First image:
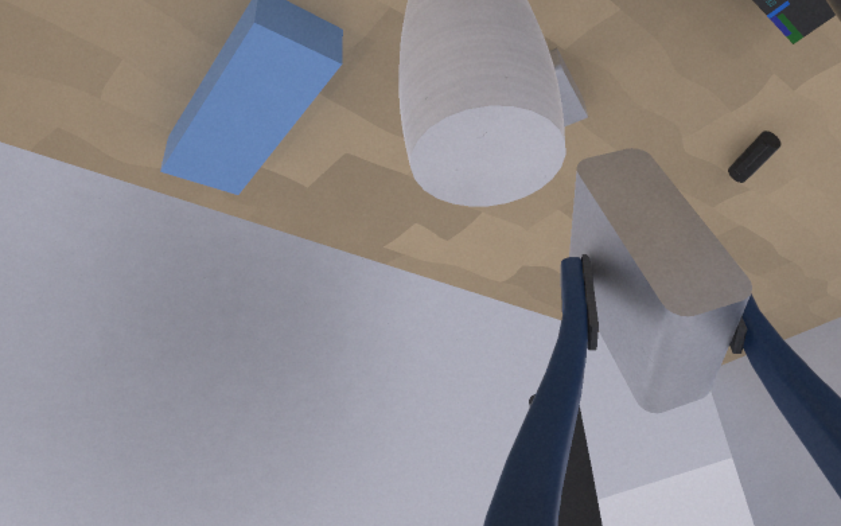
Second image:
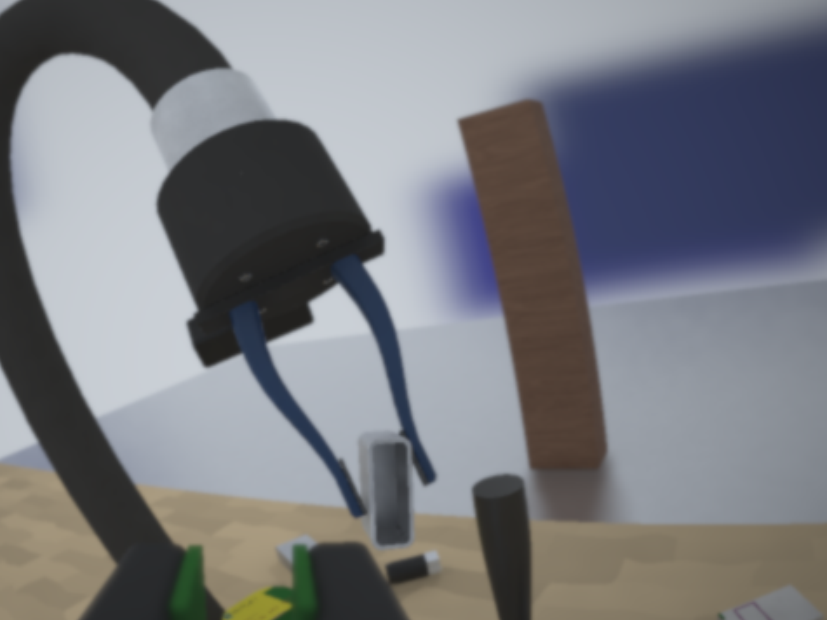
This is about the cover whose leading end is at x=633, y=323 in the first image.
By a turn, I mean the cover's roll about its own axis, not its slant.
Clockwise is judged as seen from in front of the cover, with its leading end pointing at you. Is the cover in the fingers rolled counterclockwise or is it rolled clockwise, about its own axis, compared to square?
clockwise
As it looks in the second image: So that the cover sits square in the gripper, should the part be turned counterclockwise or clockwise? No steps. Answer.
counterclockwise
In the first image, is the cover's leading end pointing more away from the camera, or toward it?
away
